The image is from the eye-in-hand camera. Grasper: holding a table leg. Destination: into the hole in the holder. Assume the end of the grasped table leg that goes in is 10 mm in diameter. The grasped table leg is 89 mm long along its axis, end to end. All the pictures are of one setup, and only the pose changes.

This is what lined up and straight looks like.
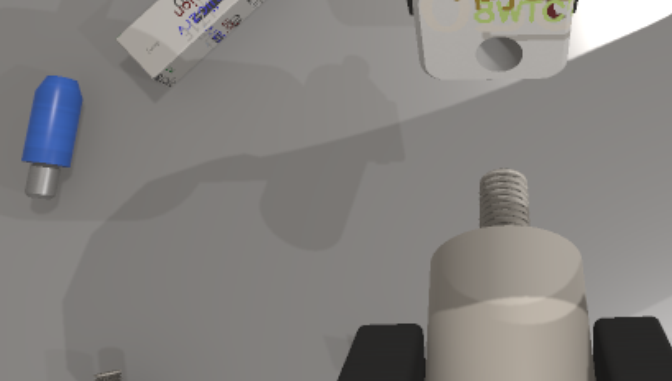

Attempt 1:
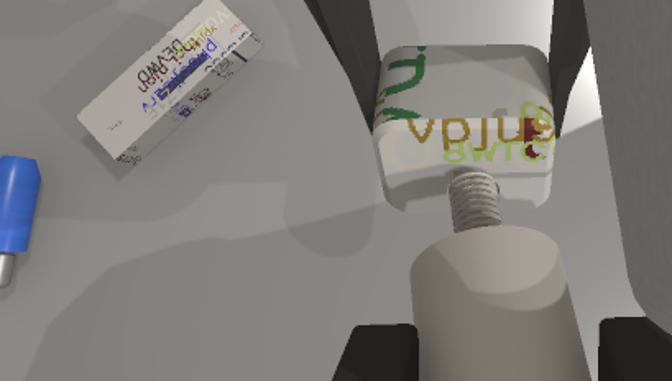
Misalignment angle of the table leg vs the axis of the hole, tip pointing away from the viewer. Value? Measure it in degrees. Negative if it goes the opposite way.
0
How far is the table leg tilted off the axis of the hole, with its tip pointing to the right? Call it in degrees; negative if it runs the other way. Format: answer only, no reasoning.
-8
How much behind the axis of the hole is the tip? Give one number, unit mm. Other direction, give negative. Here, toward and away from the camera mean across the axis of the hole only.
-5.8
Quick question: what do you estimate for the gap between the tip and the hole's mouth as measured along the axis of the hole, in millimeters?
2.8 mm
